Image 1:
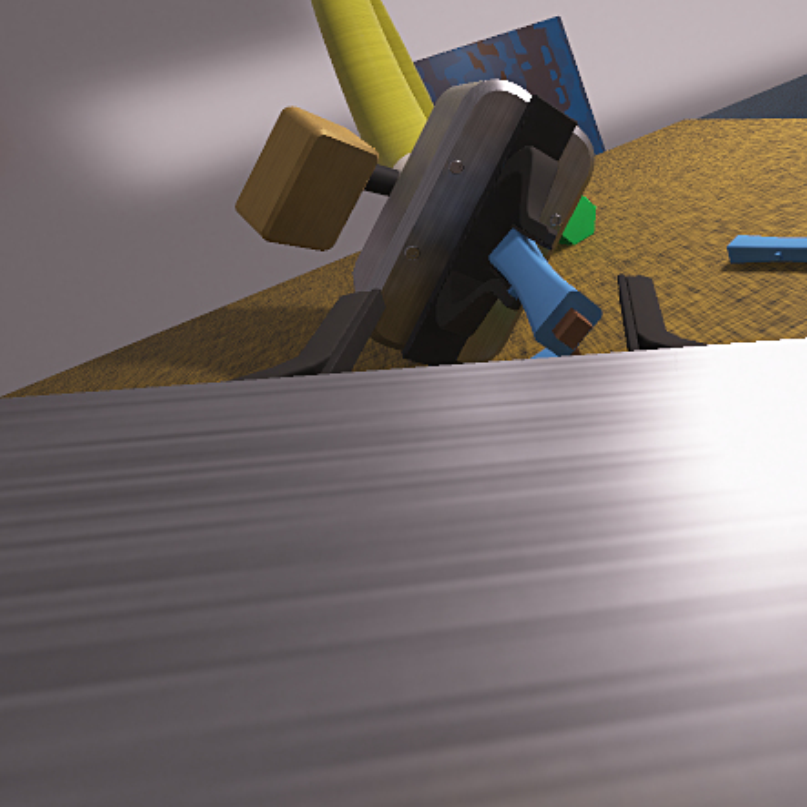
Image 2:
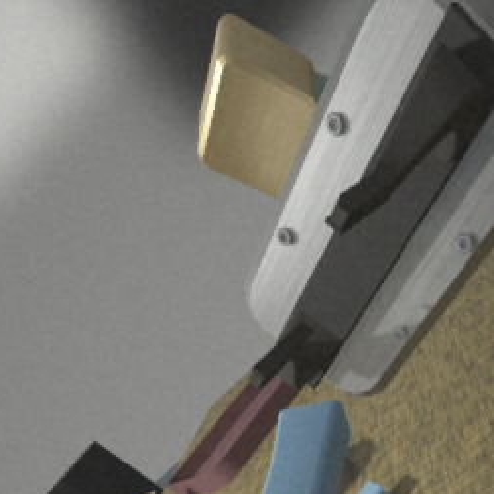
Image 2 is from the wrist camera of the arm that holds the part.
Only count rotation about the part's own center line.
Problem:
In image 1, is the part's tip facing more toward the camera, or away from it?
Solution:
toward
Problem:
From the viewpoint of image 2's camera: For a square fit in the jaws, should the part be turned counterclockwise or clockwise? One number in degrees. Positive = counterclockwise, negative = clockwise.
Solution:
-12
